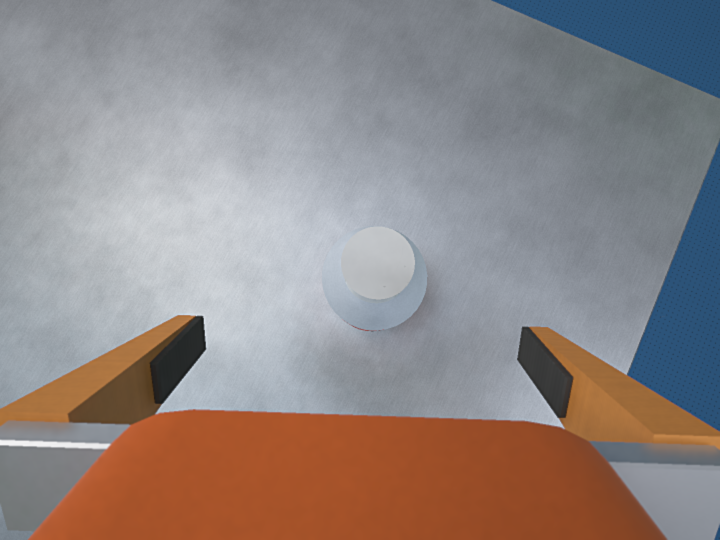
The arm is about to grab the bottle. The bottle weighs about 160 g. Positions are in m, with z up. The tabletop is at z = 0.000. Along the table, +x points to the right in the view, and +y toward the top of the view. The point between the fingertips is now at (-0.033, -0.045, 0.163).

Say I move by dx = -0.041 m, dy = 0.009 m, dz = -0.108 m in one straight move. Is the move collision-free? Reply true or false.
false

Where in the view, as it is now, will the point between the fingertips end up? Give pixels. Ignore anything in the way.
(290, 318)
